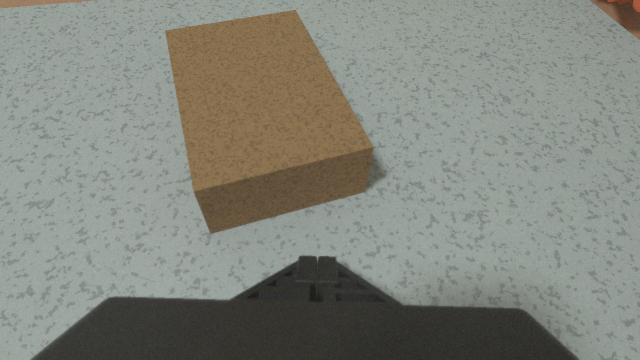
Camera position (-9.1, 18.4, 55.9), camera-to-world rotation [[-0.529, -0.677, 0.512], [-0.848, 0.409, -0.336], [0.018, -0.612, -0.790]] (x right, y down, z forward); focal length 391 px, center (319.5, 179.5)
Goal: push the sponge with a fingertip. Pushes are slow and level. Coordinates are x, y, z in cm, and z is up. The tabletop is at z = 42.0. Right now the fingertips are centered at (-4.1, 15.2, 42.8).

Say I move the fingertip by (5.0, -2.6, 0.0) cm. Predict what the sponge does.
It slides, and turns counterclockwise by about 10° (seen from above).
